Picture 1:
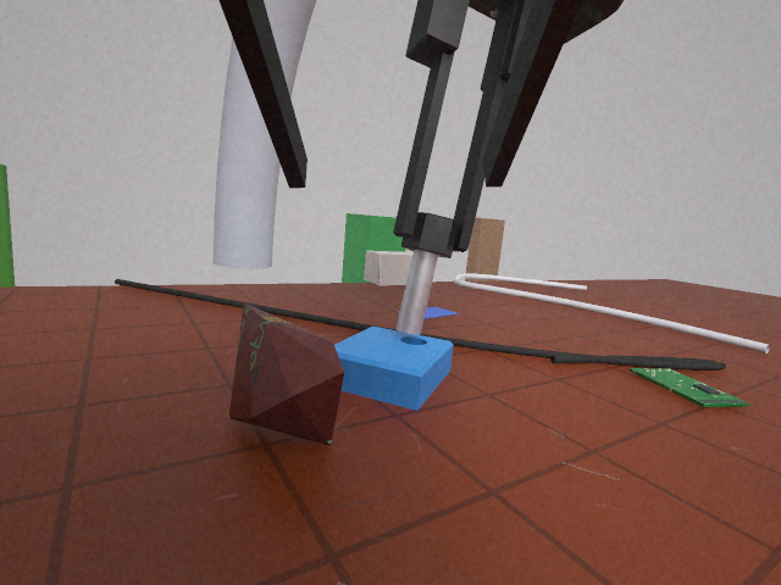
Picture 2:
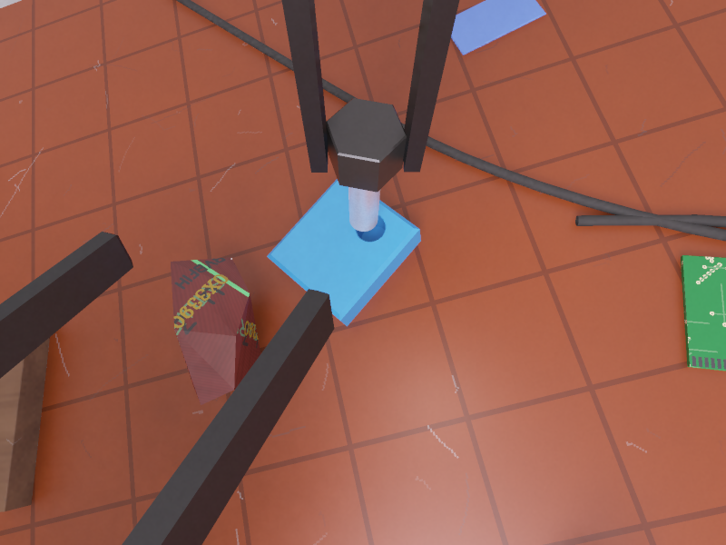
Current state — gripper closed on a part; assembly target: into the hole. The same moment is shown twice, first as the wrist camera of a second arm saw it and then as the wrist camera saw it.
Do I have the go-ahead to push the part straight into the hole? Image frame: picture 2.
No. Swing the part's top 11° to the left, pivoting on its tip. Shift the part 1.4 mm to the right and 3.1 mm toward the viewer. Then guide it straight in.
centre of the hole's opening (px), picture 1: (413, 340)
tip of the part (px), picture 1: (407, 331)
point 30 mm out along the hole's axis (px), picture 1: (420, 277)
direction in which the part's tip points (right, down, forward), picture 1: [-0.22, 0.97, 0.04]
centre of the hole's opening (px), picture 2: (370, 227)
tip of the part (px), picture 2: (363, 218)
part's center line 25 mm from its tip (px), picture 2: (364, 184)
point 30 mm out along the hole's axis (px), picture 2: (358, 194)
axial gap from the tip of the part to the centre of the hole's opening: 3.5 mm
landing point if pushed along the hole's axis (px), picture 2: (364, 222)
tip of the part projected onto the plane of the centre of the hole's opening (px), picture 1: (407, 339)
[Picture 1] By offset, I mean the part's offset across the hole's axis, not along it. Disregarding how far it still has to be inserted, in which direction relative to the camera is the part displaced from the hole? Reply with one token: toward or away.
away
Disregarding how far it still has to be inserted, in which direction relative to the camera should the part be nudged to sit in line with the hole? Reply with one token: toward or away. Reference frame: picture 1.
toward
